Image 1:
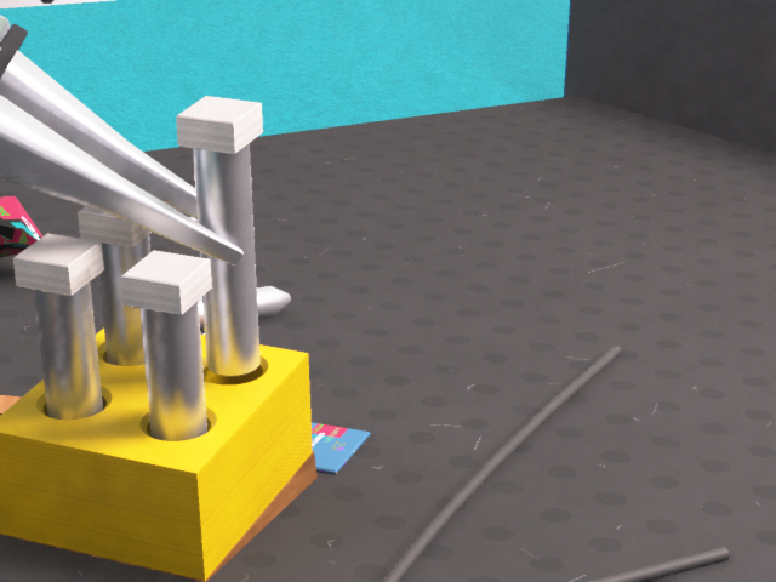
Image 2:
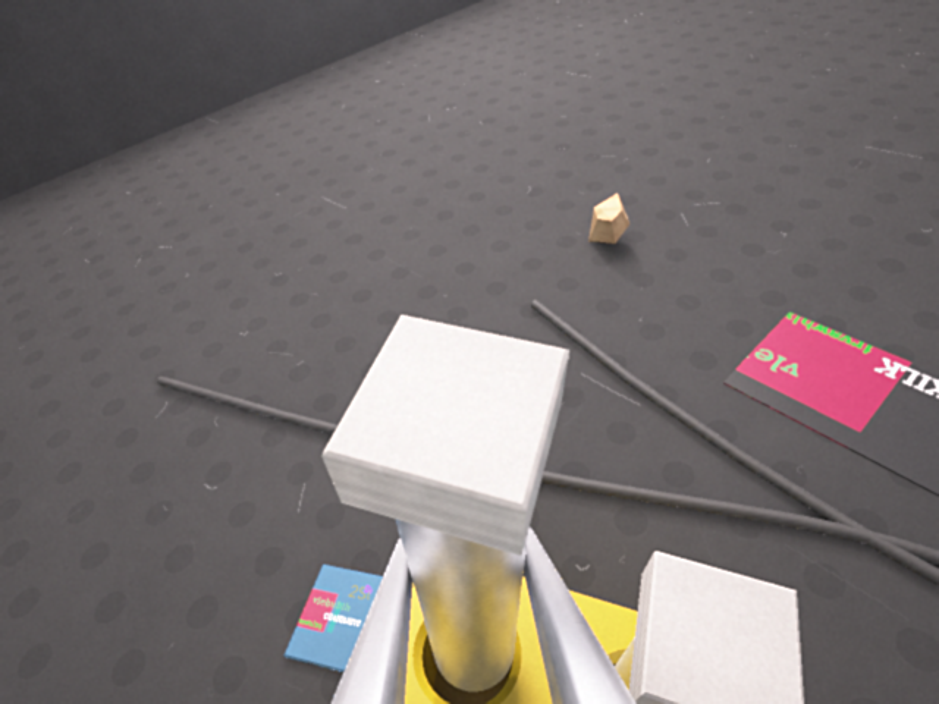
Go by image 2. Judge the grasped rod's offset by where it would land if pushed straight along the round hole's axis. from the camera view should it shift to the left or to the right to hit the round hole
to the left
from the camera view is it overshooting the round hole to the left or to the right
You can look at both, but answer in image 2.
to the right
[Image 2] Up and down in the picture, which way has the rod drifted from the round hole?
Up
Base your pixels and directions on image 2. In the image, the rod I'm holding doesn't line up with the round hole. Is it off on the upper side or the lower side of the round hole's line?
upper
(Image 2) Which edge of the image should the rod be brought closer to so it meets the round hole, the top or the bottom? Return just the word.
bottom
